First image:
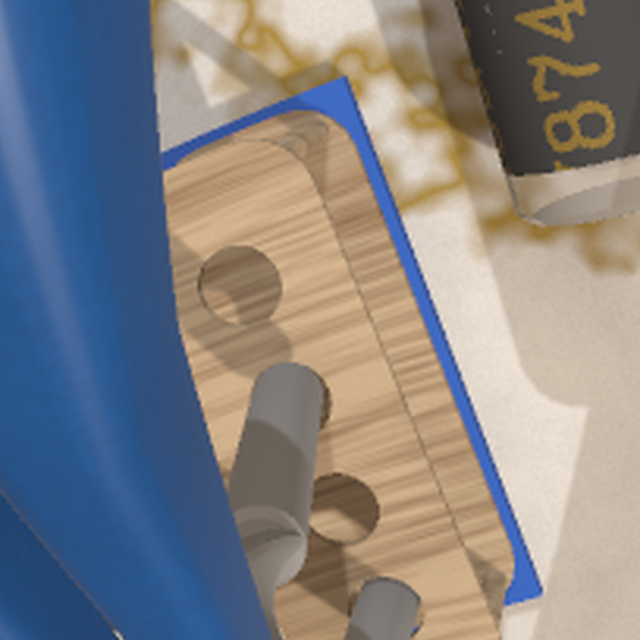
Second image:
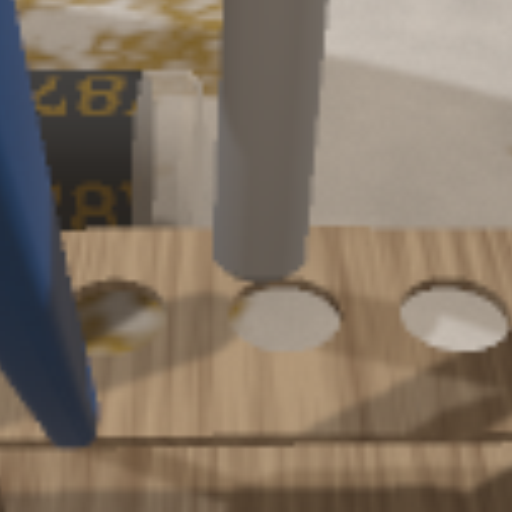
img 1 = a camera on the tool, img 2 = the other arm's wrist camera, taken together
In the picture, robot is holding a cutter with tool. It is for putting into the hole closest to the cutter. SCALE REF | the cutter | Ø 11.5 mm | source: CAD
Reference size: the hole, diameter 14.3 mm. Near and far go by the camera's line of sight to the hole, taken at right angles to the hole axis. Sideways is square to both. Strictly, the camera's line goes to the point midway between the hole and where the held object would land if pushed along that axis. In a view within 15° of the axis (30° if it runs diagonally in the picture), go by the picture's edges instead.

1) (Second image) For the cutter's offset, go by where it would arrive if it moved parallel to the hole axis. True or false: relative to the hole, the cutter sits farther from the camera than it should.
True

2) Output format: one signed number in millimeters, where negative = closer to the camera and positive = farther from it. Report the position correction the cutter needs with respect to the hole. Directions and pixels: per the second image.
-2.4

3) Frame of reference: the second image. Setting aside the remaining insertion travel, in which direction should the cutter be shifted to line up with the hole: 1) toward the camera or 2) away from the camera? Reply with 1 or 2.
1

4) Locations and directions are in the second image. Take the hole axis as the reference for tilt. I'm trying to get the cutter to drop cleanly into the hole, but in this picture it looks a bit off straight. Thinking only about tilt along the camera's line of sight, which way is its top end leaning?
Away from the camera

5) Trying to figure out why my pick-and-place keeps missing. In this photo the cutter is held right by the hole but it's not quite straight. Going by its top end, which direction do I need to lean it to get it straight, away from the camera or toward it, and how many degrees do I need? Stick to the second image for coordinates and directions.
Toward the camera, 10°

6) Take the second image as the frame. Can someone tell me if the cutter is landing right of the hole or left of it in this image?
It's landing left of it.

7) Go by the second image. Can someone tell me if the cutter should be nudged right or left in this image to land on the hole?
It should be nudged right.

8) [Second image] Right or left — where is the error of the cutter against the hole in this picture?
Left

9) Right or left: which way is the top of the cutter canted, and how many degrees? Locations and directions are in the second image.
Right, 2 degrees
